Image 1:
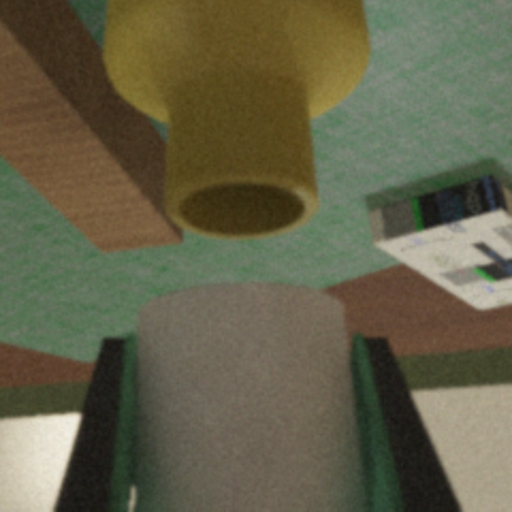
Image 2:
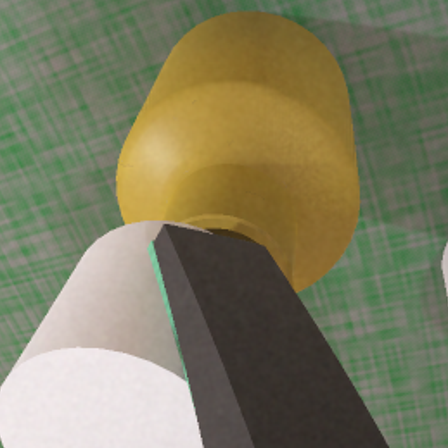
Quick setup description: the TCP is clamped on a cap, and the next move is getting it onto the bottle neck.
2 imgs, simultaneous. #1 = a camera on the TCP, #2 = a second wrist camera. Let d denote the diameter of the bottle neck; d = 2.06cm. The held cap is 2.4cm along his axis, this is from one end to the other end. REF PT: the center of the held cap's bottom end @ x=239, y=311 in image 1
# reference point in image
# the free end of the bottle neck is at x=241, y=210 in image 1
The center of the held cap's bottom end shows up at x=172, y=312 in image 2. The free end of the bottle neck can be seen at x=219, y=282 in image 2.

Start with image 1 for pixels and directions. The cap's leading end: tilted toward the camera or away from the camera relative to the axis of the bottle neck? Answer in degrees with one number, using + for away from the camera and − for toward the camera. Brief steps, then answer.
If it were straight, the cap would be seen about 73° from end-on
It's seen about 76° from end-on
Its rear end leans 76 - 73 = 3° away from the camera, so its leading end points toward the camera
Answer: -3
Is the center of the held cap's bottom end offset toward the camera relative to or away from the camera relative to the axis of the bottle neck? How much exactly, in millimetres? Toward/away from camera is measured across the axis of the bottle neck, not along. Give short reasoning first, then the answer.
Image 1: leading end at x=239, y=311, bottle neck at x=241, y=210
Image 2: leading end at x=172, y=312, bottle neck at x=219, y=282
Let g be the gap along the axis, d the offset away from image 1's camera, and s the offset to the right in image 1
s ≈ -0.7 mm
In image 1 it looks 12.6 mm out along the axis: 0.91 g + 0.4 d = 12.6
In image 2 it looks -4.8 mm across the axis (right is positive): -0.97 d - 0.23 s = -4.8
Solving: g = 11.6 mm, d = 5.1 mm
Answer: Away, 5.1 mm
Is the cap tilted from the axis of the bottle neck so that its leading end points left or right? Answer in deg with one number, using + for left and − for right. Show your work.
Leading end at x=239, y=311
20 mm back along its center line: x=249, y=494
If it were straight, that would be at x=245, y=494
The difference has a component of 3.5 px right
At about 8.8 px/mm, that's 3.5 / 8.8 = 0.4 mm
Its rear end leans asin(0.4 / 20) = 1° that way, so its leading end points left
Answer: 1
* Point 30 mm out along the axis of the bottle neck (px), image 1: x=251, y=471
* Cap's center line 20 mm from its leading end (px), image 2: x=125, y=423
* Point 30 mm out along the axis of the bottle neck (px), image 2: x=179, y=439
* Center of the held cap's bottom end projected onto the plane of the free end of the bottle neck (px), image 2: x=187, y=262
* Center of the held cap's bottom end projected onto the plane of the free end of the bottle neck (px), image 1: x=237, y=226
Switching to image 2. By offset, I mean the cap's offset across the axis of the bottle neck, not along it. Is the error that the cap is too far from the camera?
No
